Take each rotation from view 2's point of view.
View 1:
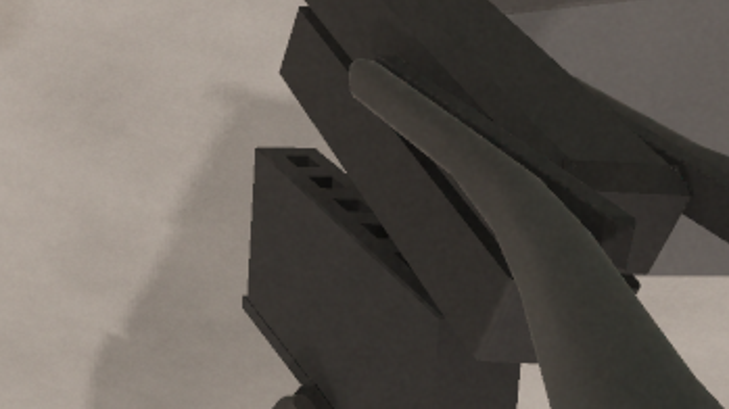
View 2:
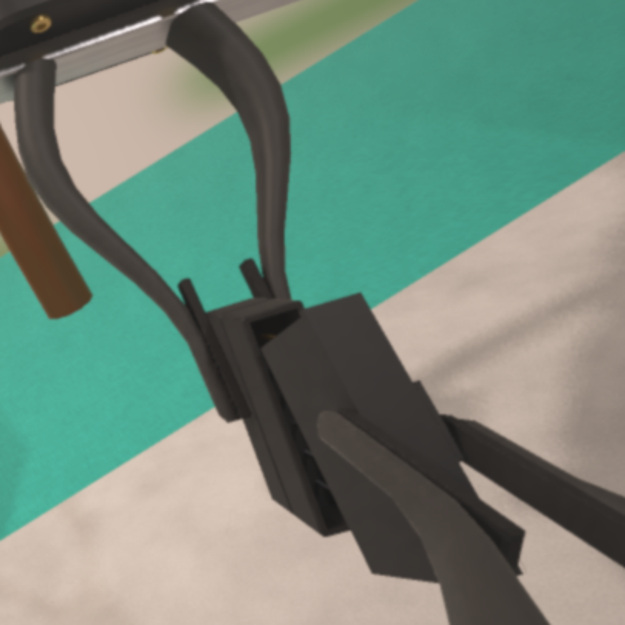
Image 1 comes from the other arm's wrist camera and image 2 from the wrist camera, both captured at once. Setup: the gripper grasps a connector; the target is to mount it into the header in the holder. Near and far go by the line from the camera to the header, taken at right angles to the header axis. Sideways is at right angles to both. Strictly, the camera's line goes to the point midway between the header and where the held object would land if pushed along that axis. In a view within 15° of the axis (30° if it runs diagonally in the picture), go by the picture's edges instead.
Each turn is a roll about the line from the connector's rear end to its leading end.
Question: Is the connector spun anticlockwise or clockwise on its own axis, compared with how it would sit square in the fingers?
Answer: anticlockwise
